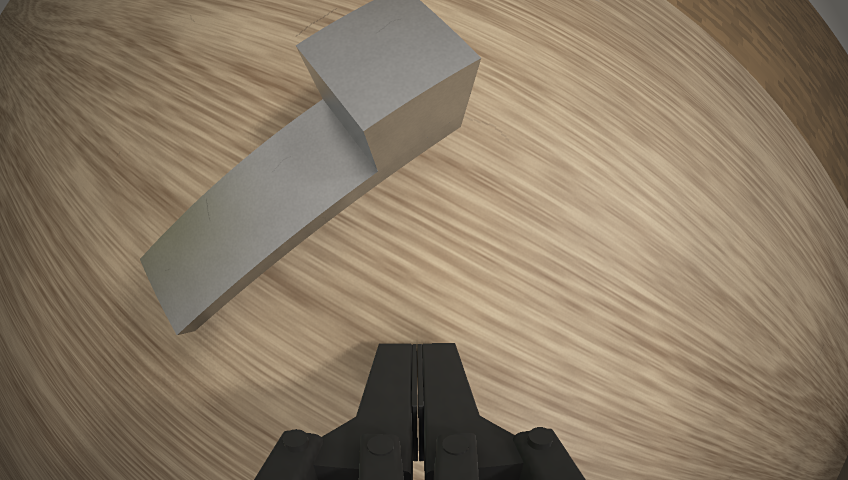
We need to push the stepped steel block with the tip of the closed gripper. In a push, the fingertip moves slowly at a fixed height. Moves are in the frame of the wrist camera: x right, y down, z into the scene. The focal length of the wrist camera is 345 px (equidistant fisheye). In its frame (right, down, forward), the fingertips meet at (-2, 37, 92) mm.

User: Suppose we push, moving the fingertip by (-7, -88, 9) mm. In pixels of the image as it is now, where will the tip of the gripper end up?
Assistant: (396, 78)

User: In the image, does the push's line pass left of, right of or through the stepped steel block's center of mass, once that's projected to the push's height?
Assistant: Right of it

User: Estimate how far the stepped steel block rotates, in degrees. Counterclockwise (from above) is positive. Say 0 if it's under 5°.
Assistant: 31
